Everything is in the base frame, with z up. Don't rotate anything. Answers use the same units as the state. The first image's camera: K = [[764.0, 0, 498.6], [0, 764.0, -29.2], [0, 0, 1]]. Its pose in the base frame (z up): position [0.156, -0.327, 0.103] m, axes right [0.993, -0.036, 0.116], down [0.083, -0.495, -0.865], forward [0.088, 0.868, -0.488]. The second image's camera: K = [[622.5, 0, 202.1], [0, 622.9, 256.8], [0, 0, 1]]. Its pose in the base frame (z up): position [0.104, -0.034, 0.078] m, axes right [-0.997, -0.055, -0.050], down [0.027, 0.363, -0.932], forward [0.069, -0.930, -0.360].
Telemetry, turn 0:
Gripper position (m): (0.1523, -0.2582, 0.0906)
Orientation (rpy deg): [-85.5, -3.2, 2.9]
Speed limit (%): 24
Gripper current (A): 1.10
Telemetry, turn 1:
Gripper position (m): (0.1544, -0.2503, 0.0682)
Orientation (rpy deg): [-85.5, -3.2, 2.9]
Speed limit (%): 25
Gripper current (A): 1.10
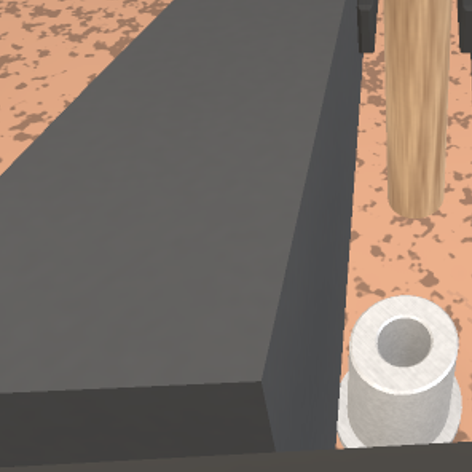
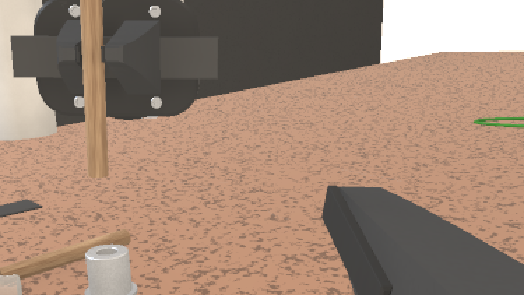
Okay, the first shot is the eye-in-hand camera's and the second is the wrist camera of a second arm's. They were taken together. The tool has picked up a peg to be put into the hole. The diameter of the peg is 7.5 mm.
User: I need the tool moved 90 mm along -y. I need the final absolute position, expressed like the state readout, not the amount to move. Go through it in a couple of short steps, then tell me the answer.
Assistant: Now at (0.1544, -0.2503, 0.0682)
Move by (0.0000, -0.0900, 0.0000)
x: 0.1544 + 0.0000 = 0.1544
y: -0.2503 - 0.0900 = -0.3403
z: 0.0682 + 0.0000 = 0.0682
Answer: (0.1544, -0.3403, 0.0682)
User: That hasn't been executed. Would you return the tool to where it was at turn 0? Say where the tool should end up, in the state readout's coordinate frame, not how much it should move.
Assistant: (0.1523, -0.2582, 0.0906)
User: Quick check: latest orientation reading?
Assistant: [-85.5, -3.2, 2.9]
